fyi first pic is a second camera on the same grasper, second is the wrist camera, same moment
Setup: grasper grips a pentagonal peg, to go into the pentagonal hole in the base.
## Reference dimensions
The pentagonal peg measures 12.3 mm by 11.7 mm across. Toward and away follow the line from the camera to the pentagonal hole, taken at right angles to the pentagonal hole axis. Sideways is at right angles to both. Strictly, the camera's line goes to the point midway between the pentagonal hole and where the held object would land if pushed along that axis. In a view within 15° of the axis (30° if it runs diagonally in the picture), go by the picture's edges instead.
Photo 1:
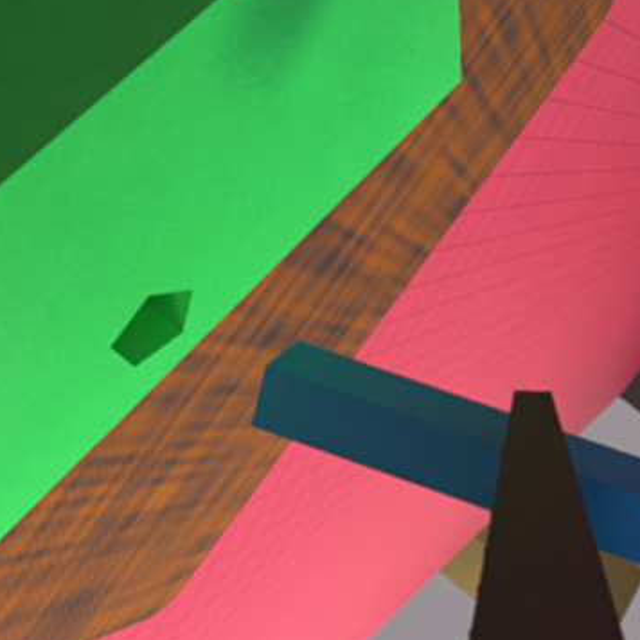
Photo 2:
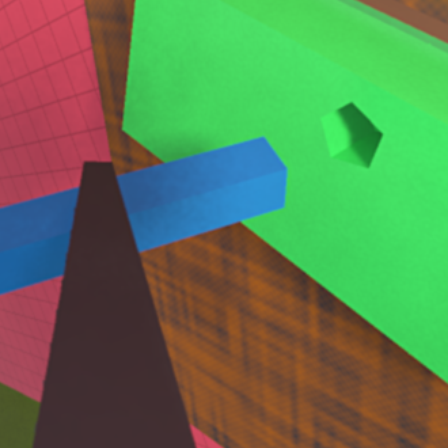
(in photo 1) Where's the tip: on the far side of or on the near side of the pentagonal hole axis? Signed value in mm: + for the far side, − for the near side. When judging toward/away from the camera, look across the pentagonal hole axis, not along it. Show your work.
Photo 1: tip at [279, 389], pentagonal hole at [154, 326]
Photo 2: tip at [268, 173], pentagonal hole at [350, 136]
Let g be the gap along the axis, d the offset away from photo 1's camera, and s the offset downward in photo 1
s ≈ -3.6 mm
In photo 1 it looks 14.9 mm out along the axis: 0.88 g + 0.47 d + 0.01 s = 14.9
In photo 2 it looks 14.3 mm out along the axis: 0.64 g - 0.63 d - 0.44 s = 14.3
Solving: g = 18.0 mm, d = -1.9 mm
Answer: -1.9

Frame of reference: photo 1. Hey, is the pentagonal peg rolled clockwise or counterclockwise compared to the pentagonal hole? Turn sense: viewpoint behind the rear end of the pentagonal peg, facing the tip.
counterclockwise

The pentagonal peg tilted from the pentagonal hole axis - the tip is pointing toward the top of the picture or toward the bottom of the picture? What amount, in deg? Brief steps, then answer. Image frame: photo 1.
Tip at [279, 389]
30 mm back along its center line: [511, 470]
If it were straight, that would be at [471, 543]
The difference has a component of 81.2 px toward the top of the picture
At about 8.52 px/mm, that's 81.2 / 8.52 = 9.5 mm
Its rear end leans asin(9.5 / 30) = 18° that way, so its tip points toward the bottom of the picture
Answer: down, 18°

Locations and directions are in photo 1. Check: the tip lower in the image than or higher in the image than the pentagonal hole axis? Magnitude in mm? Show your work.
Tip at [279, 389], pentagonal hole at [154, 326]
Gap along the axis ≈ 18.0 mm
Pushed straight in, it lands at [168, 300]
Its miss has a component of 29.5 px toward the top of the picture
Scale that way ≈ 8.27 px/mm
Offset = 29.5 / 8.27 = 3.6 mm
Answer: higher, 3.6 mm
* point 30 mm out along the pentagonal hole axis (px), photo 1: [338, 475]
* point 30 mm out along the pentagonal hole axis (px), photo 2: [238, 203]
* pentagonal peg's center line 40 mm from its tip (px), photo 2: [41, 238]
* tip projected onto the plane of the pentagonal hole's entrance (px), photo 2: [331, 136]

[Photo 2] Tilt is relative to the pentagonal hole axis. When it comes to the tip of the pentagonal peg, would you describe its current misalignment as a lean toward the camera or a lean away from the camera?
Toward
